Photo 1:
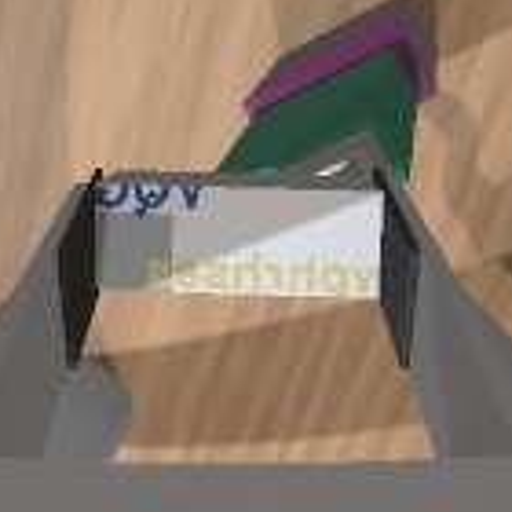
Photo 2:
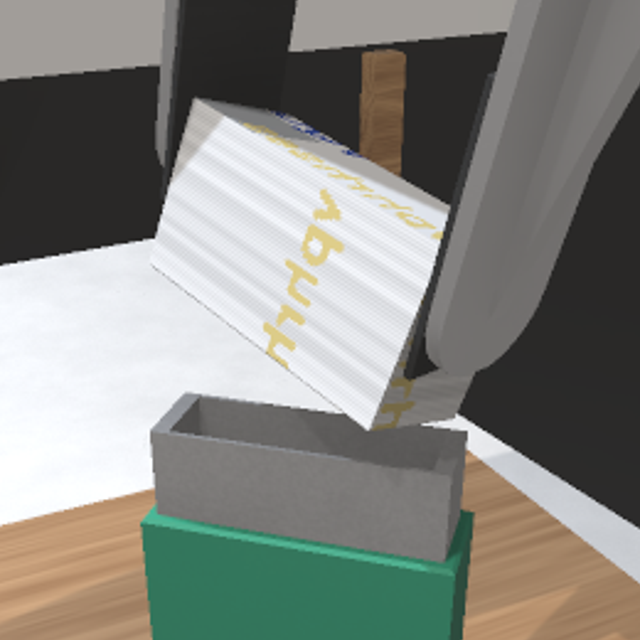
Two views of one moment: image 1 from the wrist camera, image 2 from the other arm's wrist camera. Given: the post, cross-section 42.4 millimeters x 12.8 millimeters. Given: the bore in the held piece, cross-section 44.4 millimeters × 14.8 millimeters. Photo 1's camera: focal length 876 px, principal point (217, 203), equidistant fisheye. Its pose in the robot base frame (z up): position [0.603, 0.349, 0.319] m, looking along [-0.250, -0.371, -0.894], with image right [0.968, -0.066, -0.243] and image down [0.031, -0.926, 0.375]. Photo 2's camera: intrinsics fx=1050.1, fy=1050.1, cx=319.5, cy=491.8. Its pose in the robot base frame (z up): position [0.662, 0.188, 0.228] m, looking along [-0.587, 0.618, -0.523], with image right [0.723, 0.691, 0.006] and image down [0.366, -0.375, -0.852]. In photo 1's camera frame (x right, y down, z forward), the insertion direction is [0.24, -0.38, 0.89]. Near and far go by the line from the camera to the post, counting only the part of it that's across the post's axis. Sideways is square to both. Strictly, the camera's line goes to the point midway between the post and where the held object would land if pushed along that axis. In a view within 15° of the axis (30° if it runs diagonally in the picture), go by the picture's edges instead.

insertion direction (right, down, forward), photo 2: [-0.01, 0.85, 0.52]
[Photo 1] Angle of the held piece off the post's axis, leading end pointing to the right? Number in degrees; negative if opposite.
-4
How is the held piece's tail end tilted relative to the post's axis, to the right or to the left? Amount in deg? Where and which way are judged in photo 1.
4° right
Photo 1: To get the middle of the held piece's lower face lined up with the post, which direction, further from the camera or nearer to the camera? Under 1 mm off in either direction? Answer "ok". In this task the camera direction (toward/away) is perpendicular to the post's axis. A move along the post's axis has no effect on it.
ok
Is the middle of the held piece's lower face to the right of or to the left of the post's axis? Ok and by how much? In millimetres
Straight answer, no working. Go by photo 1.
8.0 mm left
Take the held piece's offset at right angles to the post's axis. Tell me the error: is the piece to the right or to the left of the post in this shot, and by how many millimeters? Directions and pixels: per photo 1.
To the left, 8.0 millimeters
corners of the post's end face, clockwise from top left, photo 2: (185, 392), (468, 431), (451, 476), (149, 431)
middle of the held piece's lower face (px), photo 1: (240, 219)
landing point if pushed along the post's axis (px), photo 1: (251, 198)
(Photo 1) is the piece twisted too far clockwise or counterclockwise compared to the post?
clockwise
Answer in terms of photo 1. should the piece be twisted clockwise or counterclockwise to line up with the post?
counterclockwise
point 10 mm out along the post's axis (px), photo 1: (276, 239)
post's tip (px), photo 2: (309, 431)
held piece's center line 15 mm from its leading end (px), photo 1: (238, 232)
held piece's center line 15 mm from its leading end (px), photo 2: (329, 239)
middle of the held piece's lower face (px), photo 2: (294, 339)
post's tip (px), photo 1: (285, 219)
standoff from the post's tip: 10.4 mm
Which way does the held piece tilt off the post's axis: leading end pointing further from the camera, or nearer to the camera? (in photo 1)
further
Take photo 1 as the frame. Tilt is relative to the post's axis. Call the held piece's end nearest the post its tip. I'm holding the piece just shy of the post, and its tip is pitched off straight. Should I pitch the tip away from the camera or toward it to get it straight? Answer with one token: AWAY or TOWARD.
TOWARD
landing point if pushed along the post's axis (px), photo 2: (295, 405)
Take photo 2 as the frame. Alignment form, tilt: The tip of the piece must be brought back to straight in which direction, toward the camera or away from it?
The tip must be brought back 2° away from the camera.
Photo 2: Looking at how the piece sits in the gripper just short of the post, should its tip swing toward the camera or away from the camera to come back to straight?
Its tip should swing 2° away from the camera.
